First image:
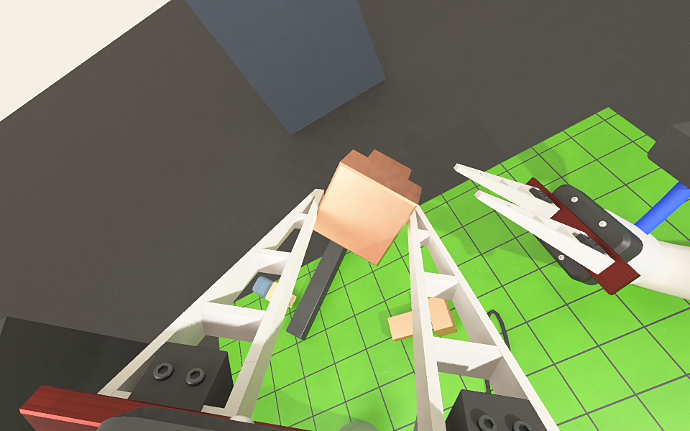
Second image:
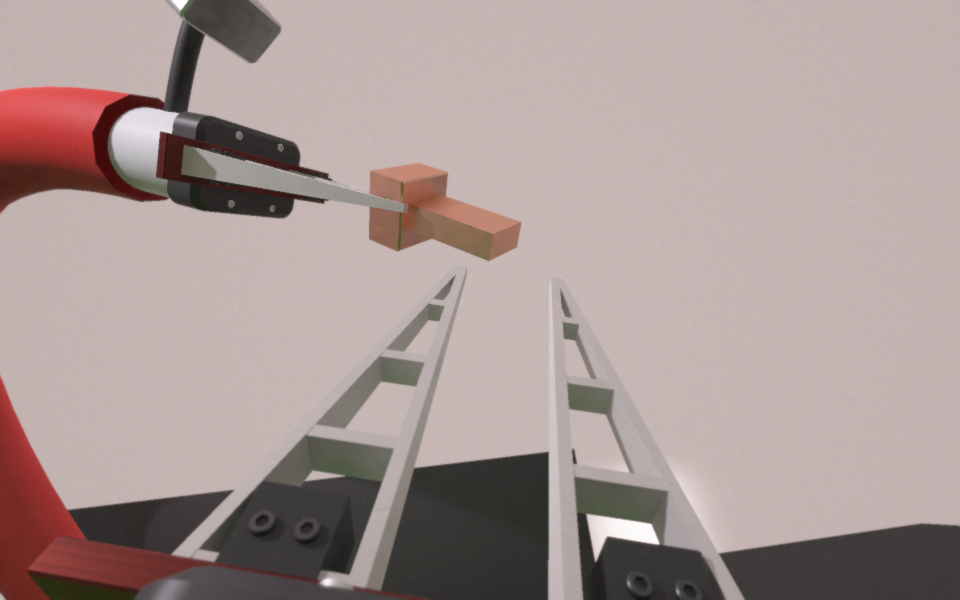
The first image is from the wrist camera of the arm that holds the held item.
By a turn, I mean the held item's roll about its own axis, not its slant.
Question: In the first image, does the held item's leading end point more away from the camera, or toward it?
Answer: away

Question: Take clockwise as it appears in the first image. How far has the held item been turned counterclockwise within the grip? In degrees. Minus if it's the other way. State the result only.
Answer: -19

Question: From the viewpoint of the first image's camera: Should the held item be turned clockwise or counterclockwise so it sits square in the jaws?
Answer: counterclockwise
